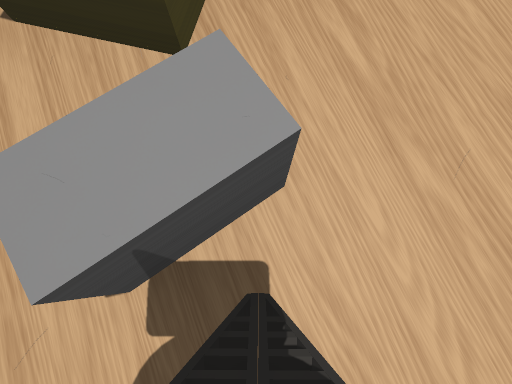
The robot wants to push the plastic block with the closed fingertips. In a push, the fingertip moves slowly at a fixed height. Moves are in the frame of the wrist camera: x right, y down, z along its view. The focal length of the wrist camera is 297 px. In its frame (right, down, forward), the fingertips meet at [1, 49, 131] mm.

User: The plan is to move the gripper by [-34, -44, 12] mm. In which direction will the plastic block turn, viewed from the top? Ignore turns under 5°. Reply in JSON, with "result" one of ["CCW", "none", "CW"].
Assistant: {"result": "none"}

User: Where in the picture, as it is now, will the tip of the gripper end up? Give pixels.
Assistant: [187, 201]

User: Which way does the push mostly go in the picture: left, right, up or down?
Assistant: up

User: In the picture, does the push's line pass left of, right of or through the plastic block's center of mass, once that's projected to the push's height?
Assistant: Through it
